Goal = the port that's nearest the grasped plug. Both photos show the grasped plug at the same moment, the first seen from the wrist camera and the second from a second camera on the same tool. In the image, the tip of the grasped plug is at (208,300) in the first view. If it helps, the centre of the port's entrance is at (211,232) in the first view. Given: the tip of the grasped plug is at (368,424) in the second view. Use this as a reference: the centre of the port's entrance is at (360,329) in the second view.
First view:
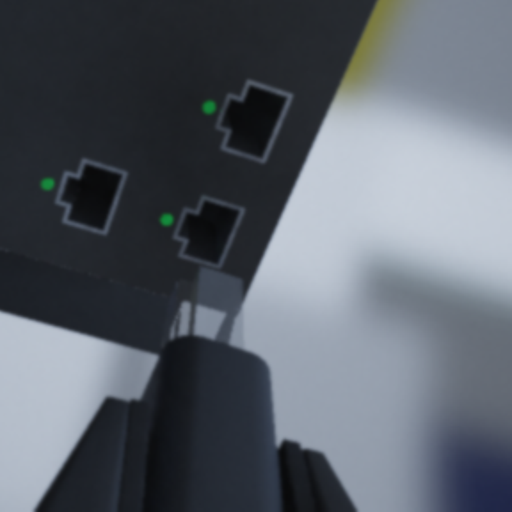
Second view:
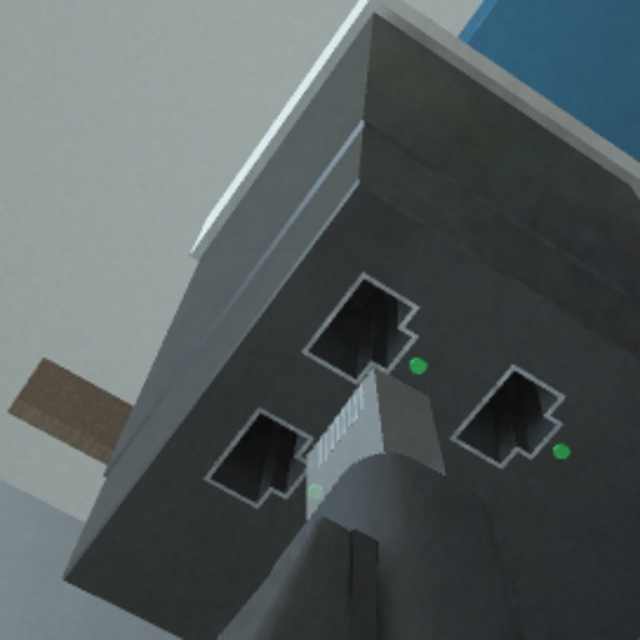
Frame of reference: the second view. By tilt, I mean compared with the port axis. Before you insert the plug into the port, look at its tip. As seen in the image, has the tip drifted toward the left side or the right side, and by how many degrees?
The left side, 5 degrees

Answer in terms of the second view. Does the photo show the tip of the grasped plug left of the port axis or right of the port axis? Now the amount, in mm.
right, 1.4 mm

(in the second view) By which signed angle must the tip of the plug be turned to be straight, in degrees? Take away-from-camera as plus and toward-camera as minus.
-3°

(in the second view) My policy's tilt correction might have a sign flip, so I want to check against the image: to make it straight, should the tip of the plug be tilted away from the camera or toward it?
The tip should be tilted toward the camera.

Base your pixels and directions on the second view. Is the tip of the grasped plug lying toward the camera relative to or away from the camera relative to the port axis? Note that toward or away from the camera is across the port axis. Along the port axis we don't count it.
toward

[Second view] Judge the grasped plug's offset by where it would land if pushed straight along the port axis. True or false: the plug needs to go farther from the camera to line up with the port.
True

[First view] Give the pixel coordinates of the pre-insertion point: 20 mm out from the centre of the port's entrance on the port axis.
(217,308)

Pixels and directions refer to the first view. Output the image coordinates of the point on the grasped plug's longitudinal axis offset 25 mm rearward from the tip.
(197,472)

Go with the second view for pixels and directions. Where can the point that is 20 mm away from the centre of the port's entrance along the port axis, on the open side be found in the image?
(351,454)

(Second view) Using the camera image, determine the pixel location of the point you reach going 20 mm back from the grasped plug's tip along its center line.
(385,602)

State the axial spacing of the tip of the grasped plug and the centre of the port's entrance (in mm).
16.9 mm

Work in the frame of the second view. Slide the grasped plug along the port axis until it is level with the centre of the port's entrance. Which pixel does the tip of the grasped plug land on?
(372,324)

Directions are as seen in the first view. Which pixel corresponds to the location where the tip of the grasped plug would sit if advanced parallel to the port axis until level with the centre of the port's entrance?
(204,238)

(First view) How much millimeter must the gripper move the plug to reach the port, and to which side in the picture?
1.3 mm to the right

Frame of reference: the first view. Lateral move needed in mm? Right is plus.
1.3 mm

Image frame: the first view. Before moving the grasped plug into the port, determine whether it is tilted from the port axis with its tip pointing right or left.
right

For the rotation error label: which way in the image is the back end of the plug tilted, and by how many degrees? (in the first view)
Left, 5°
